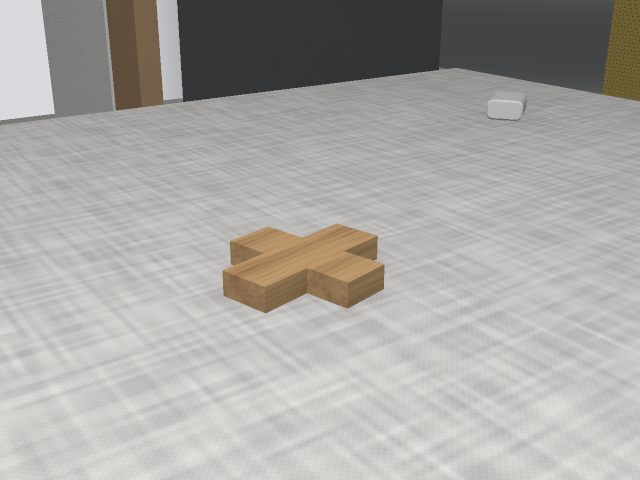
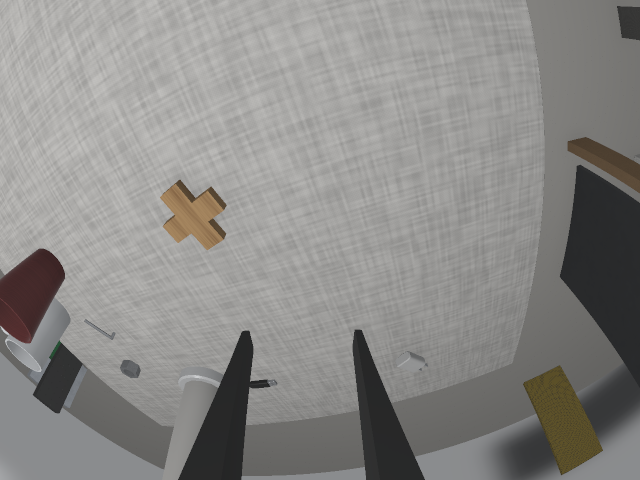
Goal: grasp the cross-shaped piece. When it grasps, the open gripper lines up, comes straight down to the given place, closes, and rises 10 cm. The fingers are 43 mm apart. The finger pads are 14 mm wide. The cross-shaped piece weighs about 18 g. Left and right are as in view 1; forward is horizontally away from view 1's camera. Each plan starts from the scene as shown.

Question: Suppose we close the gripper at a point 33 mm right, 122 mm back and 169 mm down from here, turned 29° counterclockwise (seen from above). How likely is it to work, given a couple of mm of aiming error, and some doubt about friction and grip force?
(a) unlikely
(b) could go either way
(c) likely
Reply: c

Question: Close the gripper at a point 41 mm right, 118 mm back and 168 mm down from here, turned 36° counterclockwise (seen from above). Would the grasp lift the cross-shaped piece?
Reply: Yes.

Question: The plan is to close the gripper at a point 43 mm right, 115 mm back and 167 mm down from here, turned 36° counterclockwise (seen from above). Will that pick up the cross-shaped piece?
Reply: Yes.

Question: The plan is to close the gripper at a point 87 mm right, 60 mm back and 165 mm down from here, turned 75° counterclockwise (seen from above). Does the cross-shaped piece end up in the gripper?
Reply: No

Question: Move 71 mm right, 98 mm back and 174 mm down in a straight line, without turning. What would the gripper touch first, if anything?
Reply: The cross-shaped piece

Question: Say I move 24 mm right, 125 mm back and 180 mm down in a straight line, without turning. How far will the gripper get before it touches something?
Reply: About 212 mm

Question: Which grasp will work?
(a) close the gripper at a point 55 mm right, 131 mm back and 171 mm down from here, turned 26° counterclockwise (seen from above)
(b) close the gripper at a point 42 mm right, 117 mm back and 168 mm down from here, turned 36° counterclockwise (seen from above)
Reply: (b)

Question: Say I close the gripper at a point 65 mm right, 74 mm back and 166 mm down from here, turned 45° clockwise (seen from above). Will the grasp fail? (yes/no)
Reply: yes

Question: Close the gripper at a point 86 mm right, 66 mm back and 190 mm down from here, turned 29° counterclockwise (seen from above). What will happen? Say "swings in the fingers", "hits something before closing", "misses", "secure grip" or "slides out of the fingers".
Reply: hits something before closing

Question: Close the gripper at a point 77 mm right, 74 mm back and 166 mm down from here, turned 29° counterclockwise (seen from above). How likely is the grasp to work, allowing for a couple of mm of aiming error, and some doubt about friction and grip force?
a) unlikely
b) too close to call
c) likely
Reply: c
